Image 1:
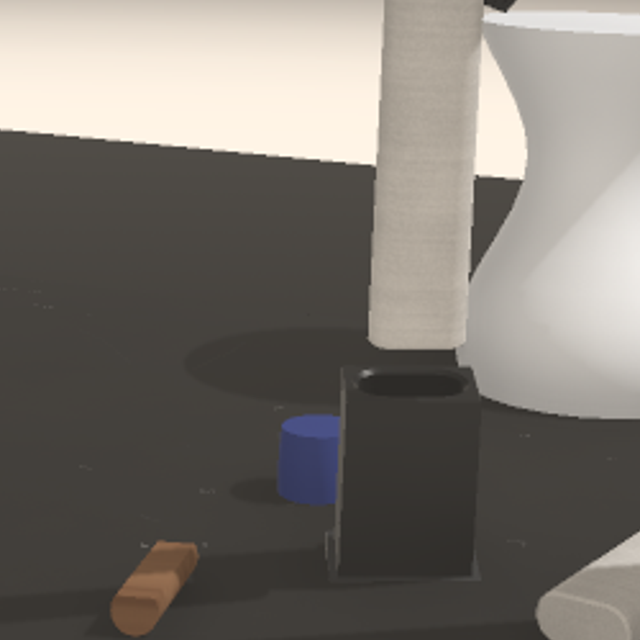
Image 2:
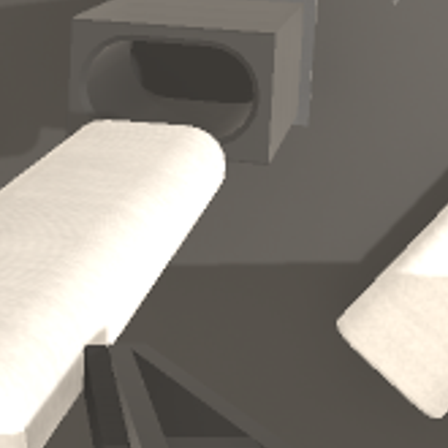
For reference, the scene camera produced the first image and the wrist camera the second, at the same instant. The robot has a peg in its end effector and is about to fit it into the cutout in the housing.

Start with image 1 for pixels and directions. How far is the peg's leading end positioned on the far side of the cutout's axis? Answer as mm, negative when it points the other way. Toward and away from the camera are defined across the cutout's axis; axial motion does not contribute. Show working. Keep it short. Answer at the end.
Image 1: tip at [416, 341], cutout at [410, 382]
Image 2: tip at [147, 160], cutout at [167, 90]
Let g be the gap along the axis, d the offset away from image 1's camera, and s the offset to the right in image 1
s ≈ 0.8 mm
In image 1 it looks 8.9 mm out along the axis: 0.92 g + 0.39 d = 8.9
In image 2 it looks 8.6 mm out along the axis: 0.25 g - 0.75 d - 0.61 s = 8.6
Solving: g = 13.0 mm, d = -7.8 mm
=> -7.8
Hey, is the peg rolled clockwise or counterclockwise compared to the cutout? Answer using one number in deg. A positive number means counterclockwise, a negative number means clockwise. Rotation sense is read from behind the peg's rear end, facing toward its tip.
+1
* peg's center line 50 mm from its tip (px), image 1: [427, 126]
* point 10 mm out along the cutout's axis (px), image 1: [413, 340]
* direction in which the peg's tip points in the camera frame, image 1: [-0.05, 0.99, 0.12]
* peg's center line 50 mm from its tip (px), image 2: [52, 258]
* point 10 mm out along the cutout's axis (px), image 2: [153, 102]
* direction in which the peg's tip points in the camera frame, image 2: [0.32, -0.10, 0.94]
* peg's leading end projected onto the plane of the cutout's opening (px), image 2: [164, 141]
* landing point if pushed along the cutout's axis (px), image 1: [413, 396]
